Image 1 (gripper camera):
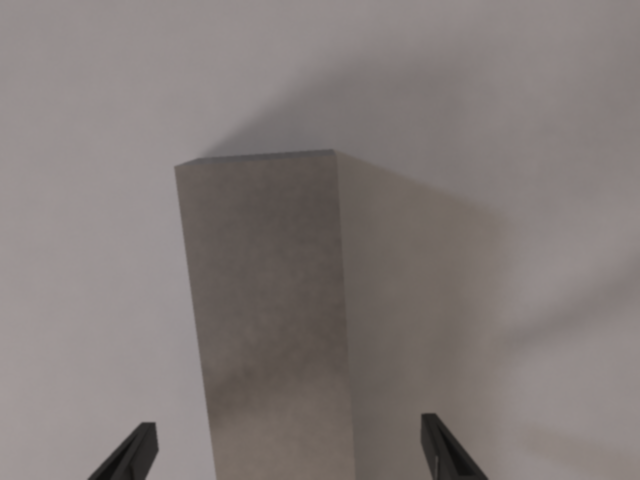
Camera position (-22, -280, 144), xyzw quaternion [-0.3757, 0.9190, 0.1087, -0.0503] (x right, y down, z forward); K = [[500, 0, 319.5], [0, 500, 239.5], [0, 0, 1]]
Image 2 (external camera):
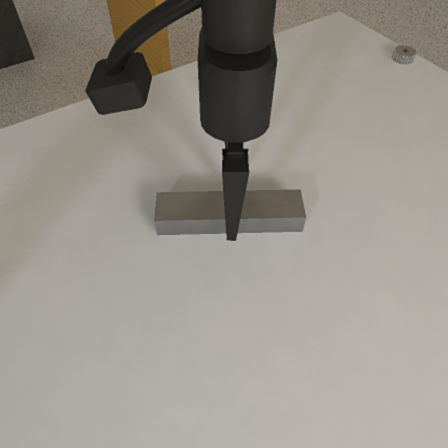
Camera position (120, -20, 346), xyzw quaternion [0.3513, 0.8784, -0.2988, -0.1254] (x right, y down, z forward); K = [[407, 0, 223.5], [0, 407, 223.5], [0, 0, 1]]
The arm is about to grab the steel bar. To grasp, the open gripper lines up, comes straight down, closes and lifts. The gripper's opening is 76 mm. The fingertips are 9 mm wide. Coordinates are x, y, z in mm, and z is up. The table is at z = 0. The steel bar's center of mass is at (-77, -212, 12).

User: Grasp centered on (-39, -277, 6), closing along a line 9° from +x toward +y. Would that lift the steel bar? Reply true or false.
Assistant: false
